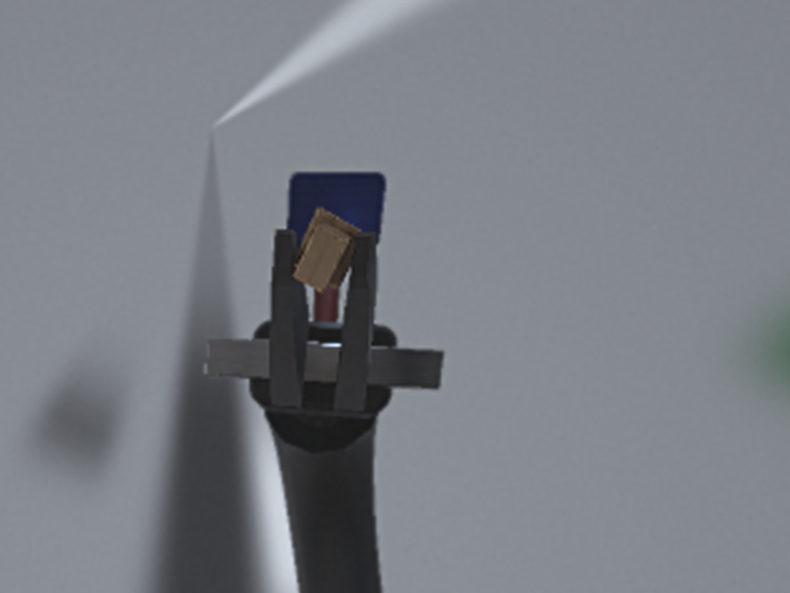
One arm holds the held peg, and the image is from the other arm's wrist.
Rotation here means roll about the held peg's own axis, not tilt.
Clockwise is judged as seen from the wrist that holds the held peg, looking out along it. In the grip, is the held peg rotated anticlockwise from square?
yes

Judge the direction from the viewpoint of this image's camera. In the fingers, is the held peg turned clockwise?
yes

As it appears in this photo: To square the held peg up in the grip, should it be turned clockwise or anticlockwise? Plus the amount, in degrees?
24 degrees anticlockwise

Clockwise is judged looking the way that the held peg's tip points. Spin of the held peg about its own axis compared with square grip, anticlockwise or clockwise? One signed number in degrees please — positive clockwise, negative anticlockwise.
-24
